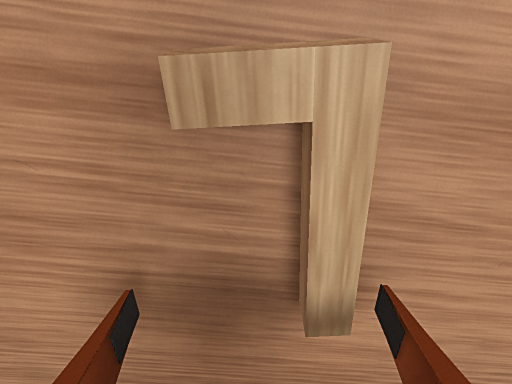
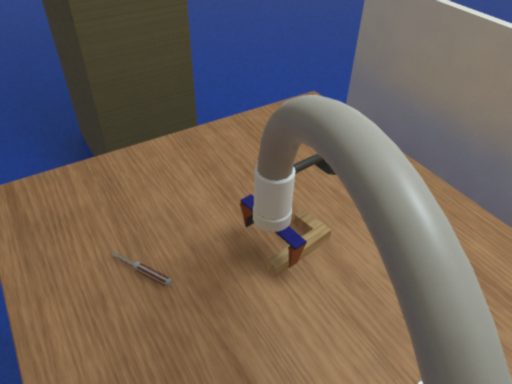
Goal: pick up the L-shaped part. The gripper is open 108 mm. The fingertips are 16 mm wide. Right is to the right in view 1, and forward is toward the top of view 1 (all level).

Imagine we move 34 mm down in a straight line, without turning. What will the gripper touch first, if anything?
The table
